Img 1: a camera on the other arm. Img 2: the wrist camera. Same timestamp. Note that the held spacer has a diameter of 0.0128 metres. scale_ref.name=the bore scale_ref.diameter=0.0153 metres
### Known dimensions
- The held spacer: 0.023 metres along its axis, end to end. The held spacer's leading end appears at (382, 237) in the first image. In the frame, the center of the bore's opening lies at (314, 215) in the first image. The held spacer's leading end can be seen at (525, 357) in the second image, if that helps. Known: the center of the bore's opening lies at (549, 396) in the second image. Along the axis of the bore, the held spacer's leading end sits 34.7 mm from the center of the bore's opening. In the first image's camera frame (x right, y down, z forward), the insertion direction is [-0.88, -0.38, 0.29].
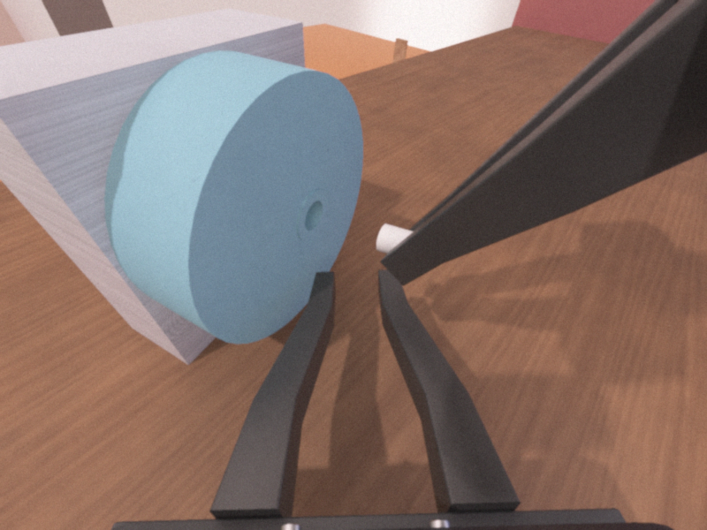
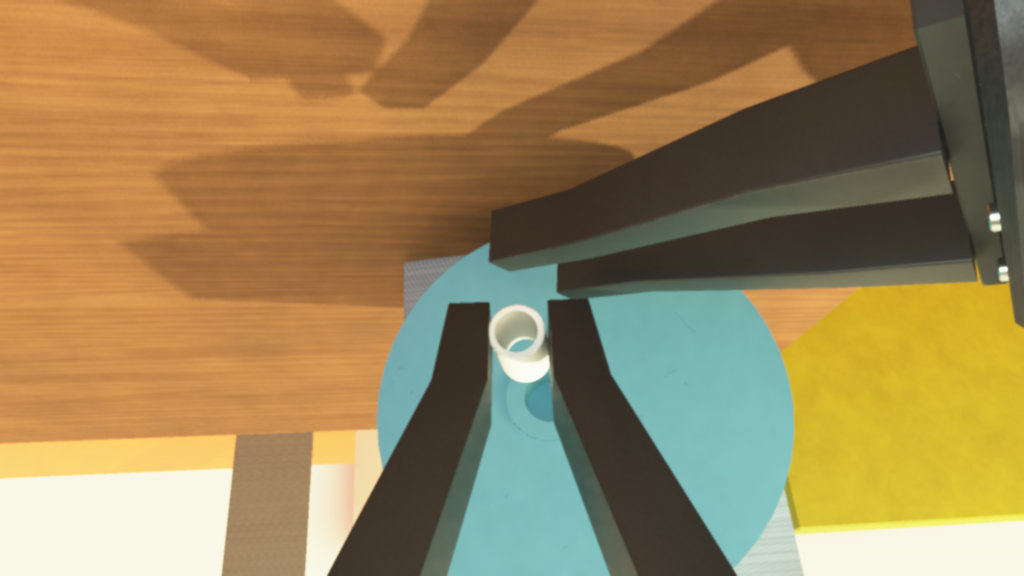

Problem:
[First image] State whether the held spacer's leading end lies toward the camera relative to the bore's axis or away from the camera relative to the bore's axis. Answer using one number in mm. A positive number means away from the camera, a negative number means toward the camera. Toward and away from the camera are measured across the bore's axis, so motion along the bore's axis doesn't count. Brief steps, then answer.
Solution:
The first image: tip at (382, 237), bore at (314, 215)
The second image: tip at (525, 357), bore at (549, 396)
Let g be the gap along the axis, d the offset away from the first image's camera, and s the offset downward in the first image
s ≈ -2.4 mm
In the first image it looks 32.2 mm out along the axis: 0.89 g + 0.45 d = 32.2
In the second image it looks -3.6 mm across the axis (right is positive): -0.62 d + 0.78 s = -3.6
Solving: g = 34.8 mm, d = 2.8 mm
So: +2.8

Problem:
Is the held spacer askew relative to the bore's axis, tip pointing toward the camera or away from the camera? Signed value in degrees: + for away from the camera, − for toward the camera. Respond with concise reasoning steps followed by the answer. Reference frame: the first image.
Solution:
If it were straight, the held spacer would be seen about 76° from end-on
It's seen about 72° from end-on
Its tail end leans 76 - 72 = 4° toward the camera, so its tip points away from the camera
So: +4
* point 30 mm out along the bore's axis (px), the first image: (369, 238)
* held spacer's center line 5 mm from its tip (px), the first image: (392, 240)
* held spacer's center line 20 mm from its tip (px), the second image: (517, 335)
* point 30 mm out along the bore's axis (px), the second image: (541, 362)
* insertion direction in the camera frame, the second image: [0.12, 0.43, 0.90]
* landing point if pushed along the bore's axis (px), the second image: (537, 397)
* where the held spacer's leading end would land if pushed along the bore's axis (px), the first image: (318, 212)
